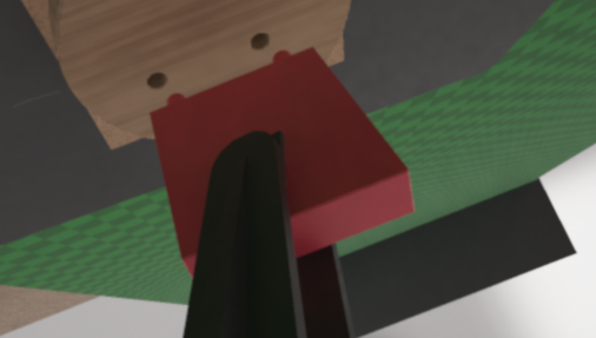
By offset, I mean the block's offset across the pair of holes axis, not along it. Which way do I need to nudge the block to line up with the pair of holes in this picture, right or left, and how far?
Left, 3.3 mm
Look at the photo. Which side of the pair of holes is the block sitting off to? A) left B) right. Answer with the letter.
B
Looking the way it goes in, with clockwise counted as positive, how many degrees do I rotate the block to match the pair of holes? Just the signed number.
+2
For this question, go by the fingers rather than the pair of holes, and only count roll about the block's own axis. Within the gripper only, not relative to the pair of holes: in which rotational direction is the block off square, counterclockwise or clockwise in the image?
Clockwise
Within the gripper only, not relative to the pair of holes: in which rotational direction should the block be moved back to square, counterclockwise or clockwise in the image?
Counterclockwise
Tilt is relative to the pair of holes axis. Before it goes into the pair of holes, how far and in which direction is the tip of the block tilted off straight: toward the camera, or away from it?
17° away from the camera
